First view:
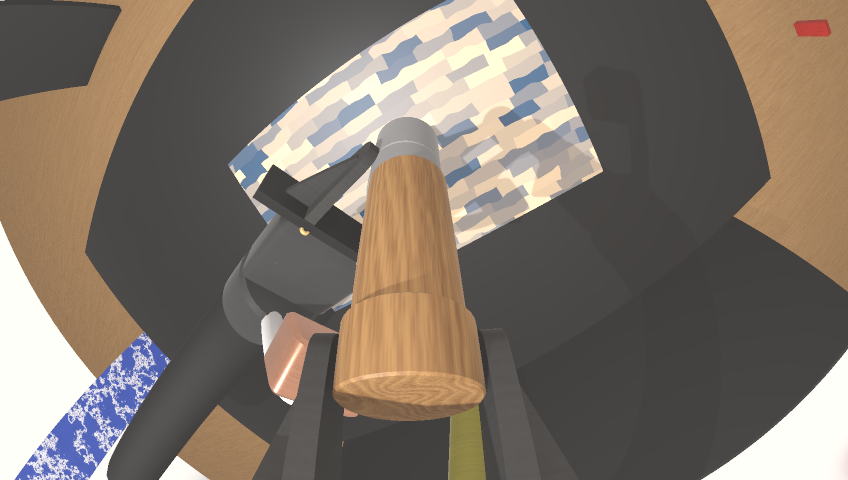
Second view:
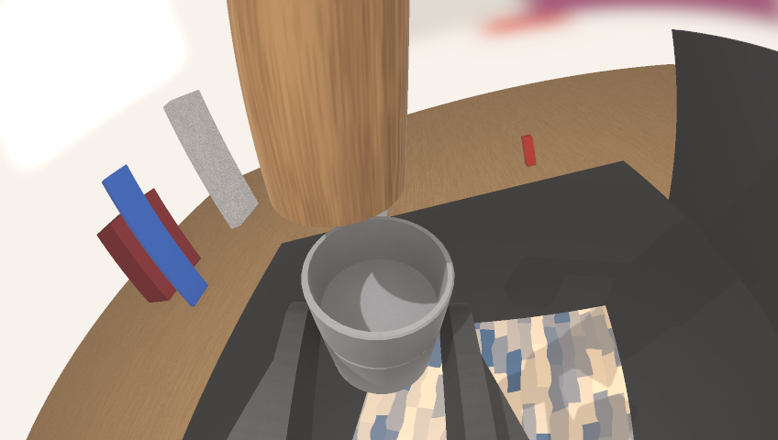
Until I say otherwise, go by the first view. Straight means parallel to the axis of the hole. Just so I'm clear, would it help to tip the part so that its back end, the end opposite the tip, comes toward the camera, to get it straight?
No

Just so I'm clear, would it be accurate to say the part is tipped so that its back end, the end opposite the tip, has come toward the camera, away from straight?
Yes

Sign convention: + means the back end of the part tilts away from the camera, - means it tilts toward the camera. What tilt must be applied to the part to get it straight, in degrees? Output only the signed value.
+2

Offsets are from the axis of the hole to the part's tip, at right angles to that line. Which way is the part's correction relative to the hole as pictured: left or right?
Left

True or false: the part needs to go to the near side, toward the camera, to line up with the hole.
False

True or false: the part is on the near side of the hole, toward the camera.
True

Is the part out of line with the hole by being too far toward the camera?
Yes
